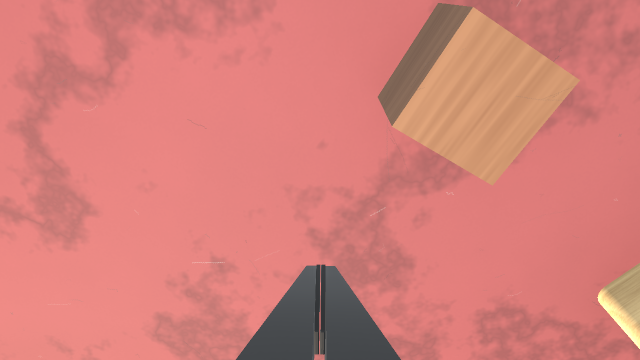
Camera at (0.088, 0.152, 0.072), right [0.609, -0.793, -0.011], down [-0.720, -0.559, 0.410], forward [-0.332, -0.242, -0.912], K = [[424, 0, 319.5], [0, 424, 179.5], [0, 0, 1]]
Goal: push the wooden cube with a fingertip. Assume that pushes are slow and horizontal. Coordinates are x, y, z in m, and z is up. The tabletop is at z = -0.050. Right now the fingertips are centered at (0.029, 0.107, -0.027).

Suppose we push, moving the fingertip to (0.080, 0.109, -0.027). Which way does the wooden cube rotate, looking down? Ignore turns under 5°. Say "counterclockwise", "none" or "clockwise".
none

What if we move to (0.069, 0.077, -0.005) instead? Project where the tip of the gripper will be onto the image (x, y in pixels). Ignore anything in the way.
(536, 287)
